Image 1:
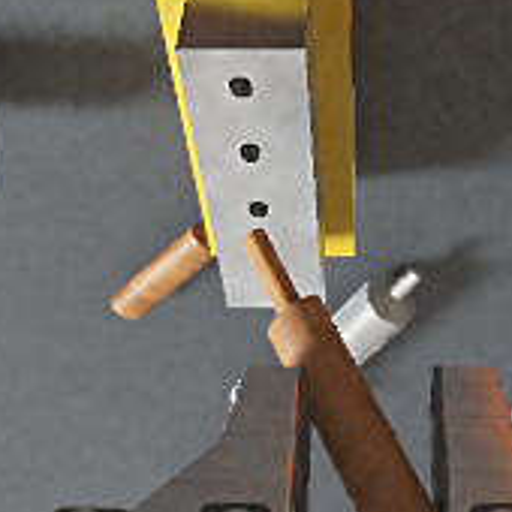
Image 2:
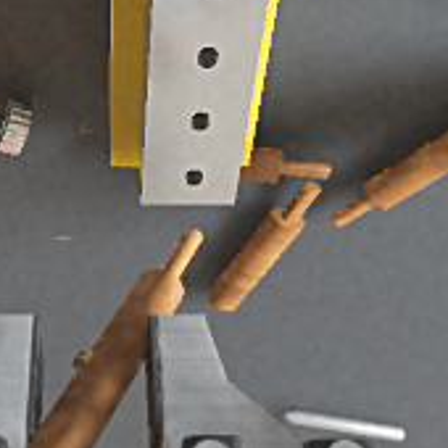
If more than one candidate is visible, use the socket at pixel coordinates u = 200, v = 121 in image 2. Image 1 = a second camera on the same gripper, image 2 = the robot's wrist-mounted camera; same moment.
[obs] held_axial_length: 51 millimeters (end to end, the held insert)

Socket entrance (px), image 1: [250, 152]
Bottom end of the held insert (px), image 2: [192, 236]
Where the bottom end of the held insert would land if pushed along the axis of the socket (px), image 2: [181, 147]
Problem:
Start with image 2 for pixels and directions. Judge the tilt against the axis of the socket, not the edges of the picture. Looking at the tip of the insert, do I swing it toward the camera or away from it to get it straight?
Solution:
Toward
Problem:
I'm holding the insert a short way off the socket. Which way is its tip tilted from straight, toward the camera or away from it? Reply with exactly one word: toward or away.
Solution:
away
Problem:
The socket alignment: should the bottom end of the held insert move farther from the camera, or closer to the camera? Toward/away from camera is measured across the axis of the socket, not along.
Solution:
Closer
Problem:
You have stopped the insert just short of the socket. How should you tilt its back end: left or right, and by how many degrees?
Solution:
Right, 26.9°
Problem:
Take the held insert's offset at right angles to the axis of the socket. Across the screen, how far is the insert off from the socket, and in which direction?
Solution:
4 mm to the left
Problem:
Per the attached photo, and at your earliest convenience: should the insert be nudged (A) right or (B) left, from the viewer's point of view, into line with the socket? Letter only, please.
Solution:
A
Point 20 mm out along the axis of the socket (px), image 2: [213, 212]
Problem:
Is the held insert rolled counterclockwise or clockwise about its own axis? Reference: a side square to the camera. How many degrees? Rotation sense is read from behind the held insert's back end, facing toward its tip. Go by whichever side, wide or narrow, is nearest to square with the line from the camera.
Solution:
Can't tell exactly from this view: somewhere between 27.0° clockwise and 11.0° counterclockwise. I'd look again from closer, or from another side.
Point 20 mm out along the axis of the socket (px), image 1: [237, 264]
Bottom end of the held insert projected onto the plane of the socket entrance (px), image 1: [265, 125]
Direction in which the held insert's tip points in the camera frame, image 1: [-0.48, -0.71, 0.52]
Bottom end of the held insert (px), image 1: [253, 236]
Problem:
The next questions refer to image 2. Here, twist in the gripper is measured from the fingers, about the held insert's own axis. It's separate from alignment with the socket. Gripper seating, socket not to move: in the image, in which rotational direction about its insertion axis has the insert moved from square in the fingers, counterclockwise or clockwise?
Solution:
Clockwise
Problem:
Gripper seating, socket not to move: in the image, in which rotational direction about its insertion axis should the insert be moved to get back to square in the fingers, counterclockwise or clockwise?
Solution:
Counterclockwise
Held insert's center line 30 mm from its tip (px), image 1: [360, 443]
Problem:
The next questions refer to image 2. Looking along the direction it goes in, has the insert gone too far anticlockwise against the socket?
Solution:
No
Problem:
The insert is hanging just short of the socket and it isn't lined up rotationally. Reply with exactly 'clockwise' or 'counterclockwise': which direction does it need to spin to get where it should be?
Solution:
counterclockwise
